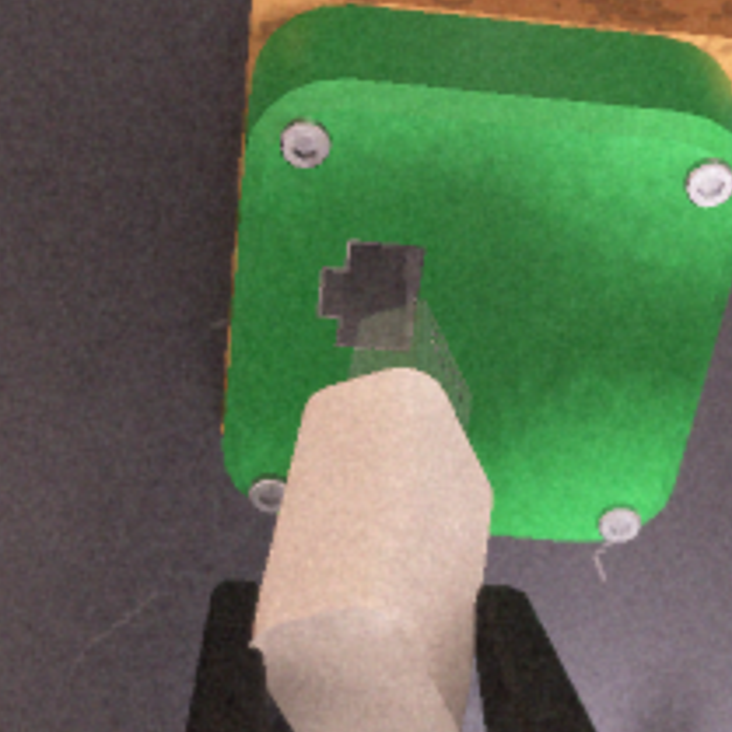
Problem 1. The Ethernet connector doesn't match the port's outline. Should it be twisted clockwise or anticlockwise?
clockwise

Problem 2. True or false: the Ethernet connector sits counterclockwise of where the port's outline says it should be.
True.

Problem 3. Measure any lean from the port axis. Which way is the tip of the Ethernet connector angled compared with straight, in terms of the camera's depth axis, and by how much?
Away from the camera, 2°

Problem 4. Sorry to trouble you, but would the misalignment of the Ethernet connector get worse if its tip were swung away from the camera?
Yes

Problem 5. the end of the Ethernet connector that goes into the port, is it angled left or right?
right

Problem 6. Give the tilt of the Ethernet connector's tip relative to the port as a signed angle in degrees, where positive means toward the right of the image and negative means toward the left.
+7°

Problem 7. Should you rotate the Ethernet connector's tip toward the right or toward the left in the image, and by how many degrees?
Toward the left, 7°

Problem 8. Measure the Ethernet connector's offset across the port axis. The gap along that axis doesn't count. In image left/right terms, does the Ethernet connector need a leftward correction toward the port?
Yes

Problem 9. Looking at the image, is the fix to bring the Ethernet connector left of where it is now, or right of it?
The fix is to bring it left.

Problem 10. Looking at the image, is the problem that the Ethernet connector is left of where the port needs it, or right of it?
It's right of it.
